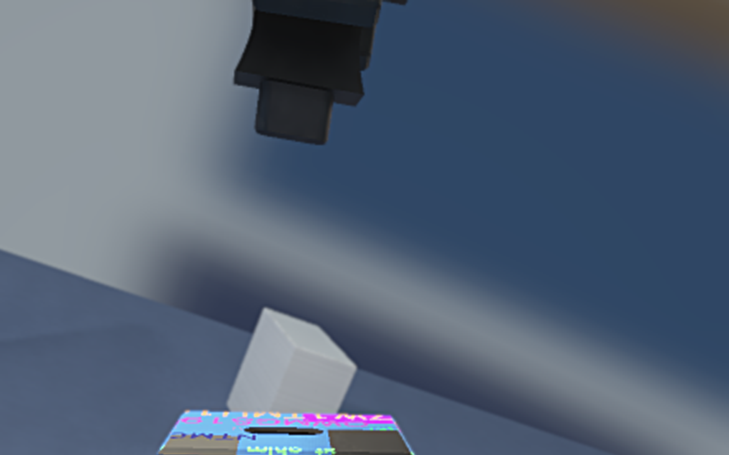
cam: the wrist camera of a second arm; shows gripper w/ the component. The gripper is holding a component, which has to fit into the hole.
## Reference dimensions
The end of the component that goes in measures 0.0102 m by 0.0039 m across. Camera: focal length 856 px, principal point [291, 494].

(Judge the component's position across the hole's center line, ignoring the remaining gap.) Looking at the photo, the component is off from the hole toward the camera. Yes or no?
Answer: No
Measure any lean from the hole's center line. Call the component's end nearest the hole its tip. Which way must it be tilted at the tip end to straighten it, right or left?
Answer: right
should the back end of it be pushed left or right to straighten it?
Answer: left
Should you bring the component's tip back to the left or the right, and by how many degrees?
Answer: The right, 7°
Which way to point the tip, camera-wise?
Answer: Away from the camera.
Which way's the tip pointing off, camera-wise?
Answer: Toward the camera.
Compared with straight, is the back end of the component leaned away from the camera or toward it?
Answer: Away from the camera
